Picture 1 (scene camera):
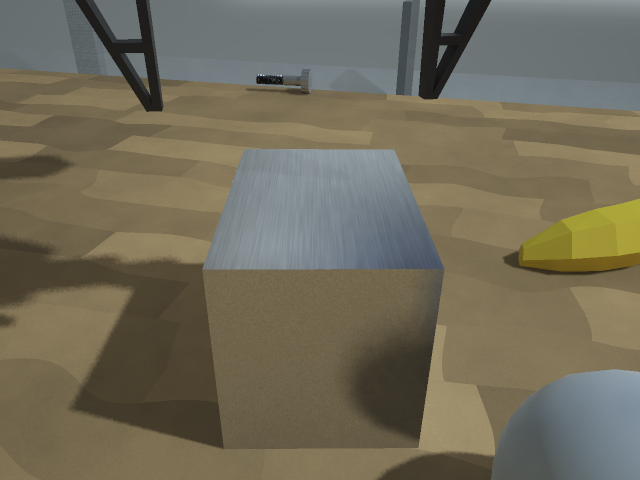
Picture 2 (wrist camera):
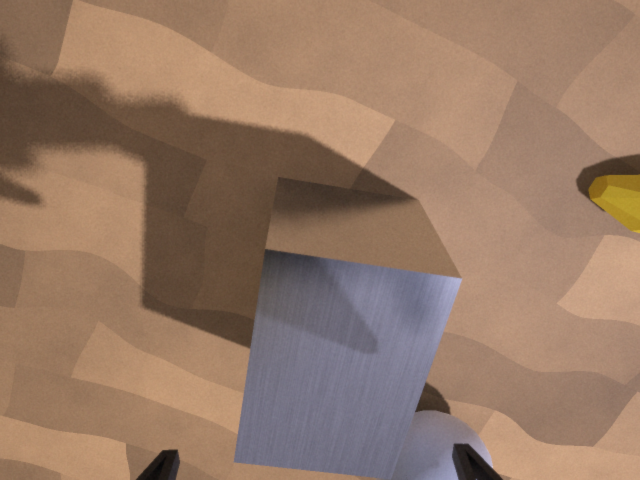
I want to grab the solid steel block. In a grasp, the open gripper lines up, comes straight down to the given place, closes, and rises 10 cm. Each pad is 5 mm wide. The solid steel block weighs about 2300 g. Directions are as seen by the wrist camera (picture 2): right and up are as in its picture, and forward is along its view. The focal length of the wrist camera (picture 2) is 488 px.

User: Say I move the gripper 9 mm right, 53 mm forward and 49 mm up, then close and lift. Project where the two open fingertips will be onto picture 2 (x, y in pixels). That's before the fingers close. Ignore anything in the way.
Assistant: (245, 260) and (438, 257)

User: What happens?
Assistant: It swings in the fingers, since they grip too far from its center of mass.
